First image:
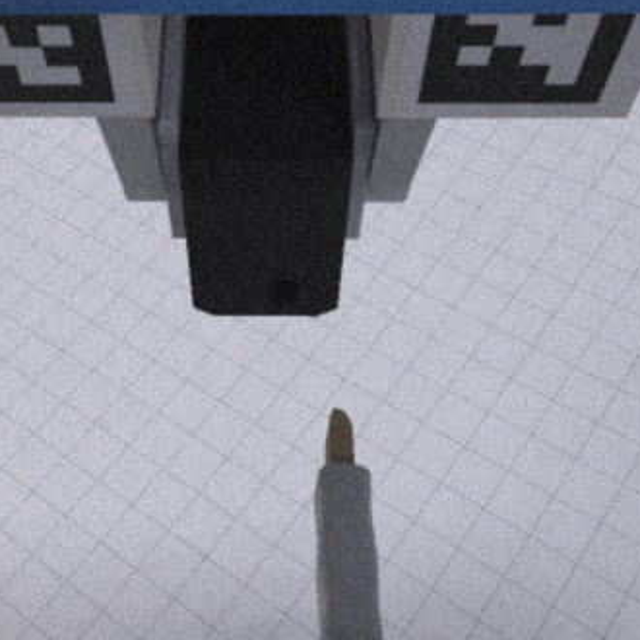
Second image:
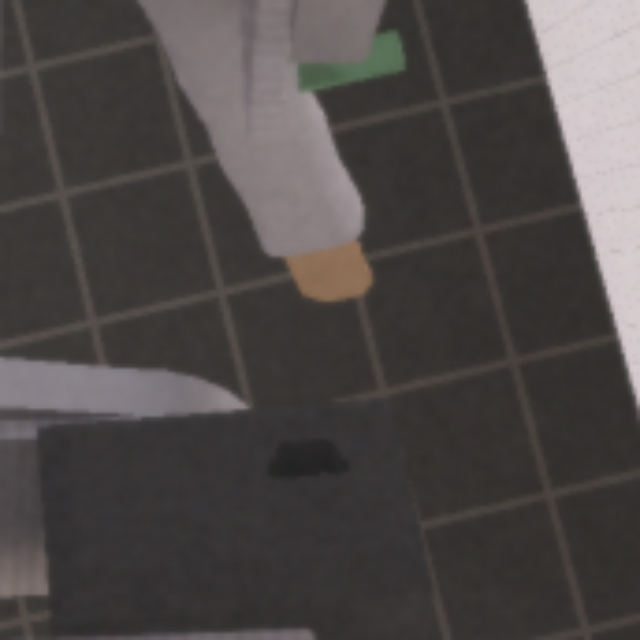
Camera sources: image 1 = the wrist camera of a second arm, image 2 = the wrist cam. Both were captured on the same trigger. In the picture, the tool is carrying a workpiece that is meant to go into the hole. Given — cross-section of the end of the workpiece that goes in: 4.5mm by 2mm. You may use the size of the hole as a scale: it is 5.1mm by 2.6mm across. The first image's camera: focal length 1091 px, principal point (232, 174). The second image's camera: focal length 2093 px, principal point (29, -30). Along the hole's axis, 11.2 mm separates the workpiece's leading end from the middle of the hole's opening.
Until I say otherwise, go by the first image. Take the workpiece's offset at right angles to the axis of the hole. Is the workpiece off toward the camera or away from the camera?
away from the camera
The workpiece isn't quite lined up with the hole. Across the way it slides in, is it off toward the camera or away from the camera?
away
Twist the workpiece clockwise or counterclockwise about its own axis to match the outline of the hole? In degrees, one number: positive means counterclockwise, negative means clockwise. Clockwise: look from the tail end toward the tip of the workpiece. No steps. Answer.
5
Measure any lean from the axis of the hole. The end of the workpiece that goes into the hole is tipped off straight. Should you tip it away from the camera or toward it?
toward
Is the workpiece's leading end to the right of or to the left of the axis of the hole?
right
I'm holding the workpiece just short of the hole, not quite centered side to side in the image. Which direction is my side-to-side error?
Rightward.
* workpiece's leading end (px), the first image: (337, 417)
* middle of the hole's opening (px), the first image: (284, 292)
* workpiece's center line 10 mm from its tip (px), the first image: (343, 510)
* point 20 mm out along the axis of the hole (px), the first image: (286, 503)
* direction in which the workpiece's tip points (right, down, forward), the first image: [0.04, -0.58, 0.82]
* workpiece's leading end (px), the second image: (344, 291)
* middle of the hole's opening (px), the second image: (307, 457)
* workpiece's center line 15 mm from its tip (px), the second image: (277, 150)
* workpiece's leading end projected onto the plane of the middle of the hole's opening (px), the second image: (335, 392)
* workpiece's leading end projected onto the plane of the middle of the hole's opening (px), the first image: (333, 307)
